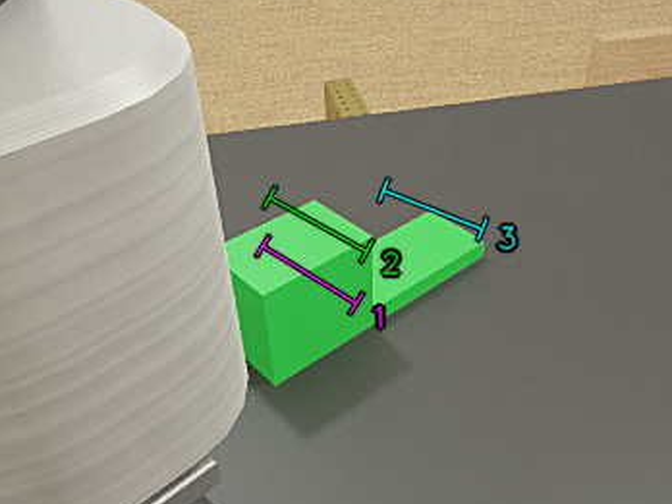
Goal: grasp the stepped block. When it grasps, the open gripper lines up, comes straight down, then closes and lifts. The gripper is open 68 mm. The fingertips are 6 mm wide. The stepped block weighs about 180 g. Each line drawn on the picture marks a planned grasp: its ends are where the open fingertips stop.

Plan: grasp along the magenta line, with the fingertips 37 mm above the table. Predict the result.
It's held firmly, and lifts cleanly.
